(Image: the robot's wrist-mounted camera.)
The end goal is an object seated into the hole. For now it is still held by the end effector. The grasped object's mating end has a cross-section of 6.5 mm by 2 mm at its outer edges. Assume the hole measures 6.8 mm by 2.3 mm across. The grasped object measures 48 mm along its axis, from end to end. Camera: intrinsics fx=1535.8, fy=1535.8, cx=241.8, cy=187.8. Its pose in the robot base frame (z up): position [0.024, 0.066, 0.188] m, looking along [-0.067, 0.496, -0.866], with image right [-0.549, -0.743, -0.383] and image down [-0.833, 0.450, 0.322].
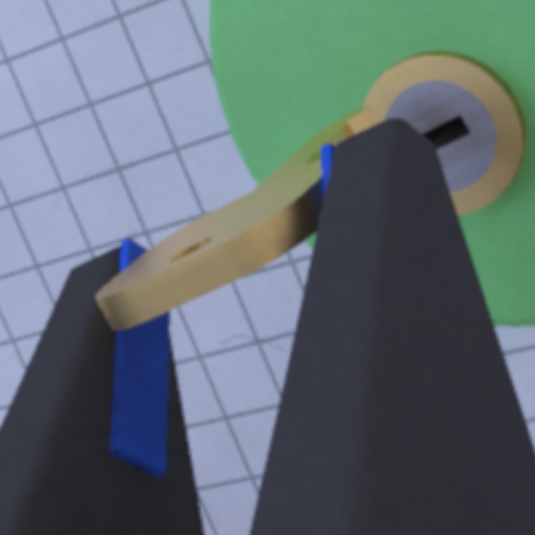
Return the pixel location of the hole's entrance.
(439, 136)

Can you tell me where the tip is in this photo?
(358, 119)

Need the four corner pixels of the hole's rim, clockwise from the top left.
(407, 140), (460, 114), (471, 133), (417, 159)

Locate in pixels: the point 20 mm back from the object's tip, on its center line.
(297, 176)

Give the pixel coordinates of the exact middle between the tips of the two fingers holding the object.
(242, 207)

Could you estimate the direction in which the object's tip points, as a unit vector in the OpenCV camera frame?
[0.35, -0.31, 0.88]

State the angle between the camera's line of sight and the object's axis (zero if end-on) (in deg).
23

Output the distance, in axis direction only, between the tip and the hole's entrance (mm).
5.2

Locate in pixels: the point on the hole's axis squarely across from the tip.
(425, 151)

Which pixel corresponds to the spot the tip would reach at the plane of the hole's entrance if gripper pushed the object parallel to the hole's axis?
(374, 105)

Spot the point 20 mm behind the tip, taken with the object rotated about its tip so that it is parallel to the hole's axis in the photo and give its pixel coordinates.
(290, 179)

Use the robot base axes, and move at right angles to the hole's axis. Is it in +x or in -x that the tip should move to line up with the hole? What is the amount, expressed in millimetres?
6.5 mm -x

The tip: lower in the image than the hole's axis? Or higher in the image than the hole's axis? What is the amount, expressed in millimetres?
2.6 mm higher

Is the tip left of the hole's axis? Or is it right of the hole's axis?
Left

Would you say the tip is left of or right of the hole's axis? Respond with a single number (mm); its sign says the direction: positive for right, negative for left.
-7.4

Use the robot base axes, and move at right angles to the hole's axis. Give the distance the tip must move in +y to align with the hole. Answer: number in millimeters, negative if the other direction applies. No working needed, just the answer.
-4.4

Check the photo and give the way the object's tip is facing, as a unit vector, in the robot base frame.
[0.00, 0.04, -1.00]

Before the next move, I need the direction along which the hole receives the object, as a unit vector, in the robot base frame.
[0.00, 0.00, -1.00]

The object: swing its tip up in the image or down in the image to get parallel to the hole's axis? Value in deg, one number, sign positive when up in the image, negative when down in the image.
1

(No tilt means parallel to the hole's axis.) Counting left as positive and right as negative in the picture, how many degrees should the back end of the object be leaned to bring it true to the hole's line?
2°

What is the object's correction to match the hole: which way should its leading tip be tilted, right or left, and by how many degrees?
Right, 2 degrees

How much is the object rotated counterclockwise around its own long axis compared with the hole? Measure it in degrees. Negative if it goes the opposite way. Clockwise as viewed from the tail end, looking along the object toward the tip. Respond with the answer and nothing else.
-2
